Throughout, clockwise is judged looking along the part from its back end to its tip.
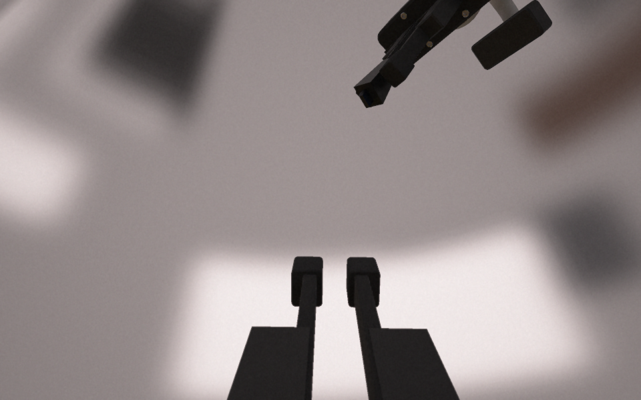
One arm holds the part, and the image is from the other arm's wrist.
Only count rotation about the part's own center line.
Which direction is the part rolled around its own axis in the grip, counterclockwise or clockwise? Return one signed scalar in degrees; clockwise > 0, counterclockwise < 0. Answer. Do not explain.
-19
